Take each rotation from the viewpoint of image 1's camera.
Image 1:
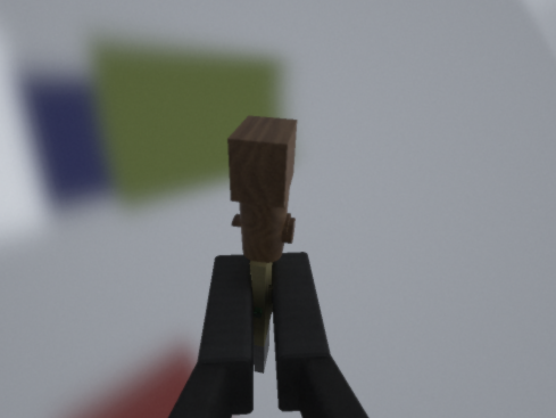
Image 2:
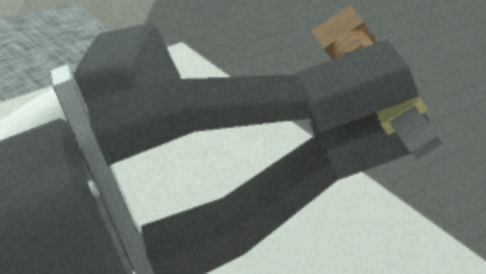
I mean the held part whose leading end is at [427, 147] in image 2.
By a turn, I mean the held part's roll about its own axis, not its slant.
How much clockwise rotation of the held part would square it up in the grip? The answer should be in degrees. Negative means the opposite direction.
-14

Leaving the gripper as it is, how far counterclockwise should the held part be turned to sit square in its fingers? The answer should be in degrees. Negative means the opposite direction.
14
